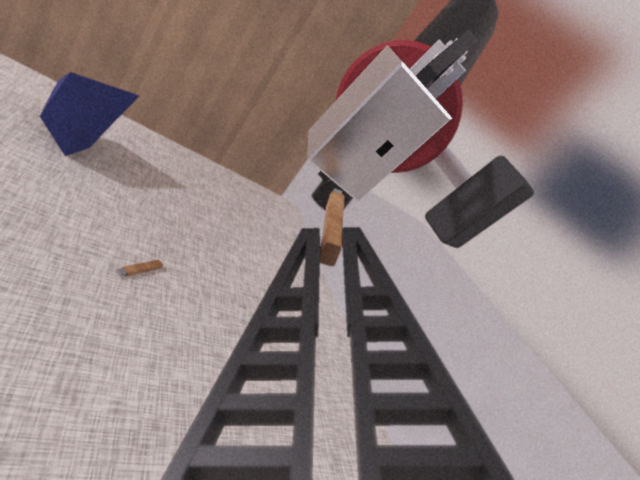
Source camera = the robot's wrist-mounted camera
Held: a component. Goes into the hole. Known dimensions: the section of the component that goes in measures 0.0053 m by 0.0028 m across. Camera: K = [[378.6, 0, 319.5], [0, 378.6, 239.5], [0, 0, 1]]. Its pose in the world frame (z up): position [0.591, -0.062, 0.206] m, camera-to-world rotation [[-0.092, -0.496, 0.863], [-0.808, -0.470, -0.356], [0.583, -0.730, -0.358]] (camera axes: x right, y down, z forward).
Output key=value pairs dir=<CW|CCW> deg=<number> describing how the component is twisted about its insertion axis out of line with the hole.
dir=CCW deg=26

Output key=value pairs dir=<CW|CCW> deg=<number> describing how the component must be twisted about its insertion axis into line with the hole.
dir=CW deg=26

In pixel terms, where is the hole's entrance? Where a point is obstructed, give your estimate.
(384, 148)

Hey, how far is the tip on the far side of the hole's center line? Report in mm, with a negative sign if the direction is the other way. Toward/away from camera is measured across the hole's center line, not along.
+12.1

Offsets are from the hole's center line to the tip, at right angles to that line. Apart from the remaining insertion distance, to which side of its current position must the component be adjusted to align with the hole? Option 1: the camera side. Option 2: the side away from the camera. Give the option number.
1

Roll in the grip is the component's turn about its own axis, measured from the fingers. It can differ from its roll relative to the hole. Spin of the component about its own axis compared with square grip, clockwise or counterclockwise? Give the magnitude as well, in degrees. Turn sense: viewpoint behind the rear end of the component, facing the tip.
18° clockwise

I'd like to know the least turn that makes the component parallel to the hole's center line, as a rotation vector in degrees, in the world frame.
[-1, -1, 7]

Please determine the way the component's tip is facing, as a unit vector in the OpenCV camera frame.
[0.08, -0.52, 0.85]

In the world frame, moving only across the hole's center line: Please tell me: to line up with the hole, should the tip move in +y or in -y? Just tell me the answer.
-y

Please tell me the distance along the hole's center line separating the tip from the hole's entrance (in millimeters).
2.7

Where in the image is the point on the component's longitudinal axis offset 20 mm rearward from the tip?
(333, 222)

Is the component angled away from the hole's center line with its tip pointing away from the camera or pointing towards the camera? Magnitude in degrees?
6° away

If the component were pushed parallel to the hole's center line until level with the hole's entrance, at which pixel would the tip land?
(335, 192)

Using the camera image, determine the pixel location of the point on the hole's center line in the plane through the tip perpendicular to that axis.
(385, 151)

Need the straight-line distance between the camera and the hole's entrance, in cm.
13.4 cm

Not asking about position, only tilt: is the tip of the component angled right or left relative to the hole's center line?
Right

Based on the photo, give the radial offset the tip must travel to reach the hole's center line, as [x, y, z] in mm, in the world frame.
[-3.2, -3.3, 22.9]
